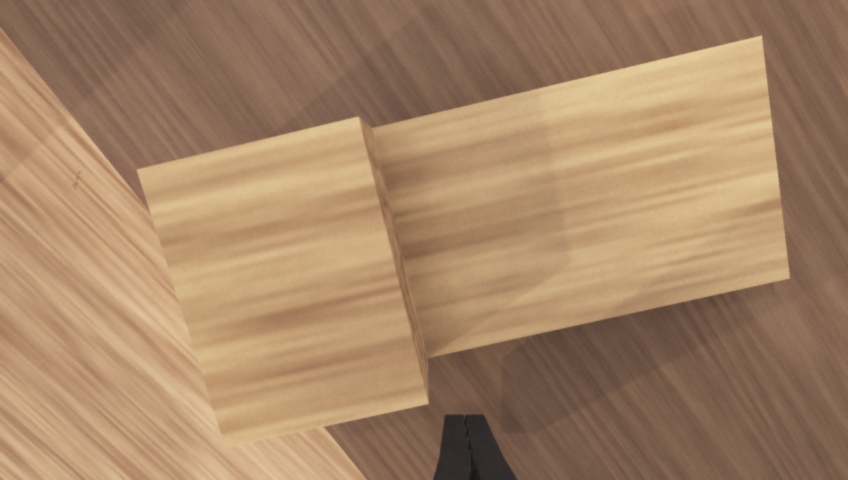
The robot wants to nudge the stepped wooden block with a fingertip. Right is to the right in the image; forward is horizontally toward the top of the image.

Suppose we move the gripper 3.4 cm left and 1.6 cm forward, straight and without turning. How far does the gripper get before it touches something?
About 2.8 cm

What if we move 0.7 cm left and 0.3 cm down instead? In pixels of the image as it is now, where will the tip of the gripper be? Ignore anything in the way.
(436, 447)

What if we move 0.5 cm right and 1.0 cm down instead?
(479, 432)

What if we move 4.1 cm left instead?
(299, 455)
